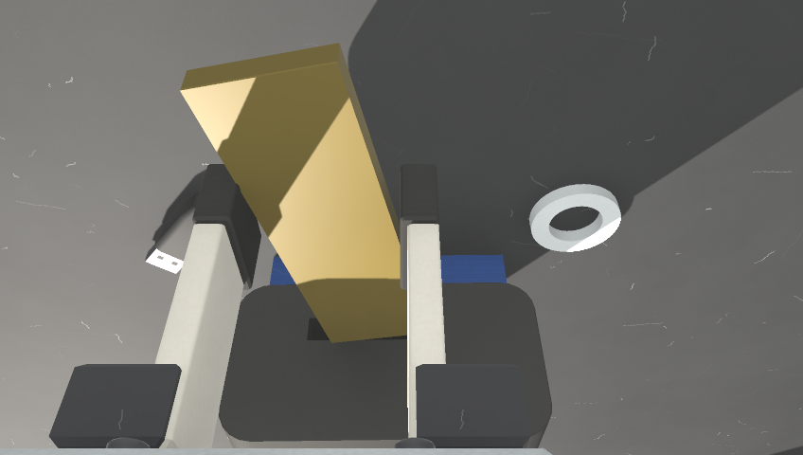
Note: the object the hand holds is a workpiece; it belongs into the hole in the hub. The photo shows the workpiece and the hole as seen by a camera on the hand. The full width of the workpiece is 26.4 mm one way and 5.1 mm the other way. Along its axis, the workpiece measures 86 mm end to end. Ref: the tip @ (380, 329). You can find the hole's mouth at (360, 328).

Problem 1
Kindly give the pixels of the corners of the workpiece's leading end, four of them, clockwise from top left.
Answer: (333, 326), (429, 315), (430, 333), (331, 343)
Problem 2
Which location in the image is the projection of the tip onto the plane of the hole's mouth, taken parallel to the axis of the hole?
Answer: (381, 337)
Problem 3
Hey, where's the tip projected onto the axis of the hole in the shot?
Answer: (359, 320)
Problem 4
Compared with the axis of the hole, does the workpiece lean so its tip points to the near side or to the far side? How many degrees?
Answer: Far side, 1°
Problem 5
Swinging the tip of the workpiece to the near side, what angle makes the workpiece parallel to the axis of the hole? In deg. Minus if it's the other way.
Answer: 1
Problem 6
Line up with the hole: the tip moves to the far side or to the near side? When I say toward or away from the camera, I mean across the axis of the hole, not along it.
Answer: Far side
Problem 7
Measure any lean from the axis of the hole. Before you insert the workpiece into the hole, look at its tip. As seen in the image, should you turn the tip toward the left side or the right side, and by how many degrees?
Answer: The left side, 12 degrees
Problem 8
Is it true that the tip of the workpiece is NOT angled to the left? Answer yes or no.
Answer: yes
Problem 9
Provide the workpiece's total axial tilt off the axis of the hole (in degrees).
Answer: 12°
